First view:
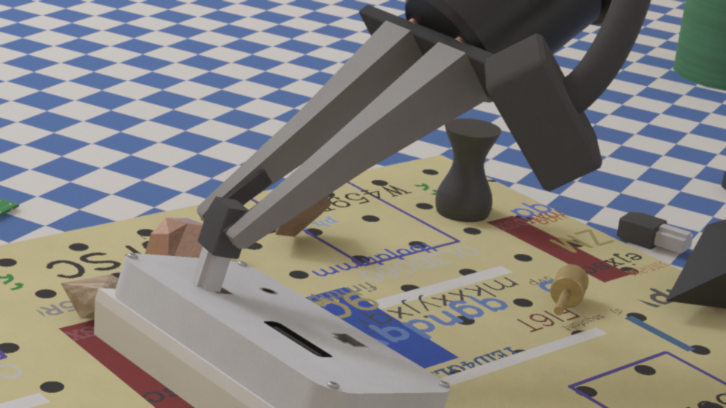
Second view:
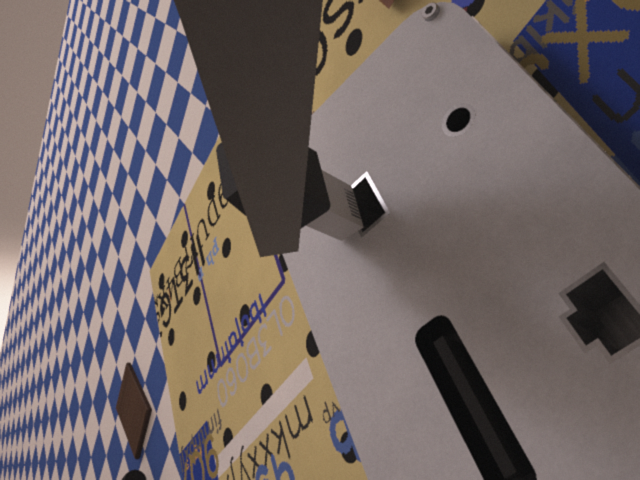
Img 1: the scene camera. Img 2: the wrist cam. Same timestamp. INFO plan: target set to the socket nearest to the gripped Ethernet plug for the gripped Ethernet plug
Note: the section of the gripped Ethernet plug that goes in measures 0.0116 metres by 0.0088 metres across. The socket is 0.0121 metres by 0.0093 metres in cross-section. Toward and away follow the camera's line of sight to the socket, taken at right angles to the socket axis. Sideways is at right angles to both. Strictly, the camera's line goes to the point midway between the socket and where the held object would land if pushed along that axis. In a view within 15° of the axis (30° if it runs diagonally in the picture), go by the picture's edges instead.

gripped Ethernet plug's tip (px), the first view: (206, 285)
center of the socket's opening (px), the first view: (216, 288)
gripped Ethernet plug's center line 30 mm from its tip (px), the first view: (229, 215)
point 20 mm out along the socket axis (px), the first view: (231, 240)
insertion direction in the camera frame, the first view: [-0.30, 0.94, 0.18]
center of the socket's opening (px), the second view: (364, 204)
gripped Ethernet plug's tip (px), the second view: (347, 213)
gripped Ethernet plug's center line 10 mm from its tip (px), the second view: (319, 200)
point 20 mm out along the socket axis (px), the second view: (306, 171)
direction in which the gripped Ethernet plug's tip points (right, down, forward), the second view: [0.64, 0.27, 0.72]
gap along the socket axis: 0.4 mm
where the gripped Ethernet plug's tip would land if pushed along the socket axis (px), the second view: (348, 214)
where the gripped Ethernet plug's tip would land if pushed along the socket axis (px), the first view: (206, 286)

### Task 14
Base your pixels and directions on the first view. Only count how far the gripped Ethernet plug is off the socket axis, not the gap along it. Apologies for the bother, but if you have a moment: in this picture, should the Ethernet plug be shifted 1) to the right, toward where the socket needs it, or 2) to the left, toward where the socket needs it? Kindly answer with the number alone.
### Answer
1

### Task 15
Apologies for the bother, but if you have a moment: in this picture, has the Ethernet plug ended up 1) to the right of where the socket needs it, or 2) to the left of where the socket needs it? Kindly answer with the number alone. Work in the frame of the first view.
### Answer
2

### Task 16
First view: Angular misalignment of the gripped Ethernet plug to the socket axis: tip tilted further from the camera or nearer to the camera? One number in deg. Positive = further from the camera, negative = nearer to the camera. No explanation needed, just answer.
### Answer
2

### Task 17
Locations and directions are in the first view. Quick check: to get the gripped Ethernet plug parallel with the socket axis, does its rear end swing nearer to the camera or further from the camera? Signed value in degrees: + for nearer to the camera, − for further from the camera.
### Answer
-2

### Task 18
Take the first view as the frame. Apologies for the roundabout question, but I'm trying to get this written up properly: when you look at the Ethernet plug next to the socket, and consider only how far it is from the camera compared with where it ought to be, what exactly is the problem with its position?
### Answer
It's too close to the camera

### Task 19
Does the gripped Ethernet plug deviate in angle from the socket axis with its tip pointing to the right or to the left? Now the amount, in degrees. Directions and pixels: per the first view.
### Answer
left, 1°

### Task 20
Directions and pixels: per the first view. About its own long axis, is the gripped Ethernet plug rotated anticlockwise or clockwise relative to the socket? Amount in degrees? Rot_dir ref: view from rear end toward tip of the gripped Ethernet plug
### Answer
clockwise, 11°

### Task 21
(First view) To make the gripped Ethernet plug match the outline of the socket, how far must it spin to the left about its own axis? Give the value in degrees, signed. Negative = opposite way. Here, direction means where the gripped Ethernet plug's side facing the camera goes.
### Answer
-11
